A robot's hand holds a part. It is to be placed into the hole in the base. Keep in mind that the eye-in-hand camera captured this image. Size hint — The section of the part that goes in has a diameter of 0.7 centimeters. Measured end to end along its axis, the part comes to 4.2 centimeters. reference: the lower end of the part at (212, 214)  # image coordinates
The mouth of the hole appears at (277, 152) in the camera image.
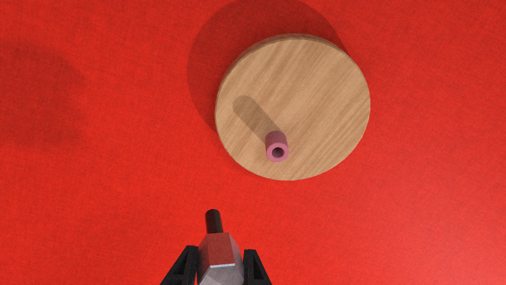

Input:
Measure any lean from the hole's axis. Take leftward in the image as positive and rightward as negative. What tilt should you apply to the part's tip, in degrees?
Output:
-9°

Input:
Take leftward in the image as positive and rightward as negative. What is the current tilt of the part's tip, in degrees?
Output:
9°

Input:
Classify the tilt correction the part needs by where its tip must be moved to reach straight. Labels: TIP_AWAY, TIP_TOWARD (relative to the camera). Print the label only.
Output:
TIP_TOWARD

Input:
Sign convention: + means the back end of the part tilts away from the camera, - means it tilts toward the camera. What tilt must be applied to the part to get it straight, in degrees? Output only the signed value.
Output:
+7

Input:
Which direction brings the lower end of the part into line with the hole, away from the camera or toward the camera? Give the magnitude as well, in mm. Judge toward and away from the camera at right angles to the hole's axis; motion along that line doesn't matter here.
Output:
6 mm away

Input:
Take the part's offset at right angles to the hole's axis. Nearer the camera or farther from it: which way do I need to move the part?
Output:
Farther from it.
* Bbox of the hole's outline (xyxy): [271, 147, 283, 157]
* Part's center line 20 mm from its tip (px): (216, 242)
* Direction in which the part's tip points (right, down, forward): [-0.19, -0.37, 0.91]
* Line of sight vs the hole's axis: 31°
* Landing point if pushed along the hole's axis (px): (220, 146)
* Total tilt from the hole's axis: 12°
